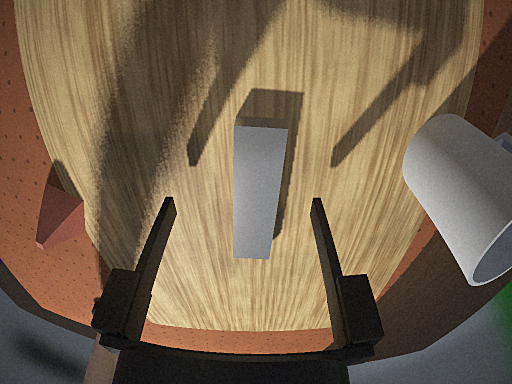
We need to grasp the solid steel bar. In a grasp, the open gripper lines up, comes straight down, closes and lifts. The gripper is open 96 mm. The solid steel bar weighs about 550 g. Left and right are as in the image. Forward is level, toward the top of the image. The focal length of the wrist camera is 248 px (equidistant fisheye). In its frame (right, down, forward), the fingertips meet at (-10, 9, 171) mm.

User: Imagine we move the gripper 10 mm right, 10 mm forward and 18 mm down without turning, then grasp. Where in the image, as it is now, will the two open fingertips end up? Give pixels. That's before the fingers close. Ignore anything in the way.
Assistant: (192, 178) and (322, 179)

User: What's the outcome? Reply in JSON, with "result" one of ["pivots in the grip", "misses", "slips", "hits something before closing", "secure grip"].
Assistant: {"result": "secure grip"}
